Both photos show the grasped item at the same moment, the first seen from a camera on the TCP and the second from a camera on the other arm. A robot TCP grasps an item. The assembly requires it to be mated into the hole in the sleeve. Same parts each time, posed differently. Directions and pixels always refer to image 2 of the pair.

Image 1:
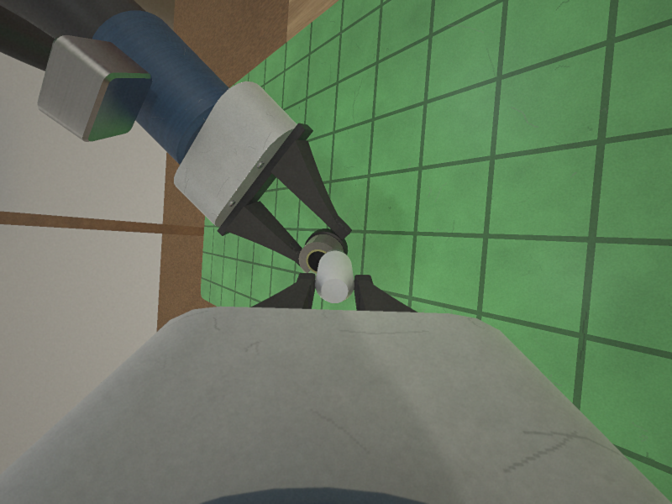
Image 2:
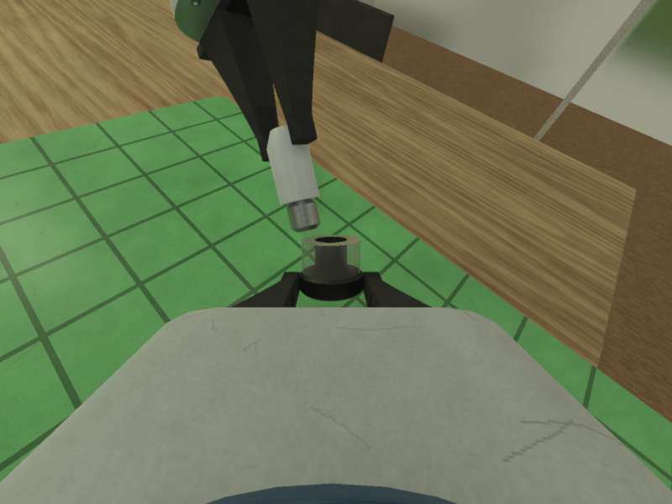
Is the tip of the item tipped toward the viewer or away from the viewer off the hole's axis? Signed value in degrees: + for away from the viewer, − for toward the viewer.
-4.5
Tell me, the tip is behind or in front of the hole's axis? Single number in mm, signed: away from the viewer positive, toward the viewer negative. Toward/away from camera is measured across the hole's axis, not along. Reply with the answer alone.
5.7
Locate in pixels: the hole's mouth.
(331, 239)
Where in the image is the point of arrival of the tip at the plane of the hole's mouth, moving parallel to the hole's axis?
(307, 237)

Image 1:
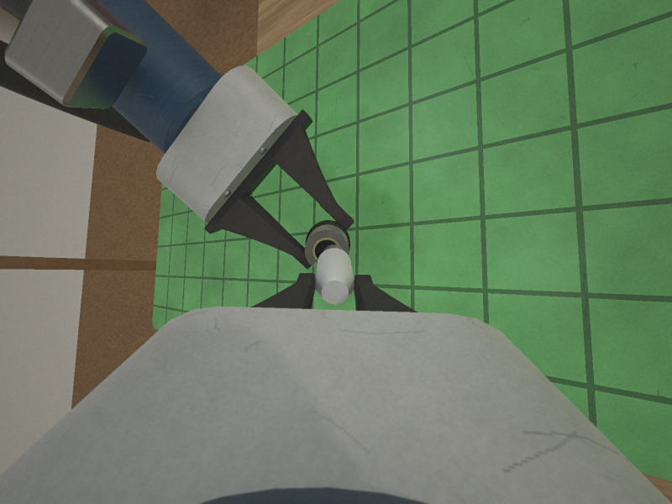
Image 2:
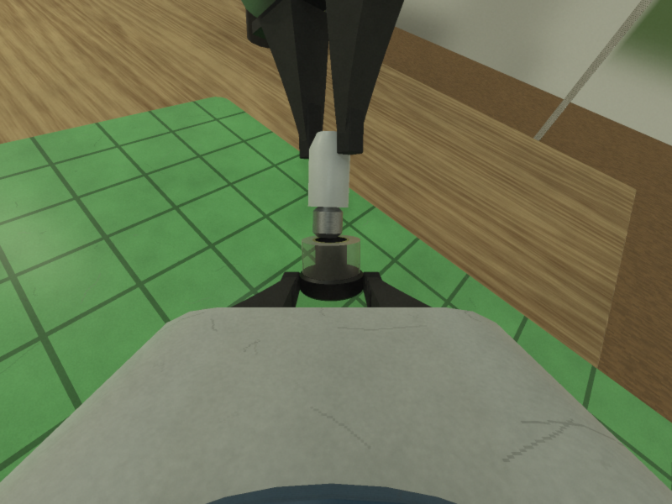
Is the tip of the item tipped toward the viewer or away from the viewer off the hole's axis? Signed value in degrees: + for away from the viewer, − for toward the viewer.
-4.1
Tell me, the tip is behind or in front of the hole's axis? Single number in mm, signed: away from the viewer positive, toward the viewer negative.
4.4
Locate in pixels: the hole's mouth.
(331, 239)
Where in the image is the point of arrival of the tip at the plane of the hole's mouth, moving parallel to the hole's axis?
(327, 237)
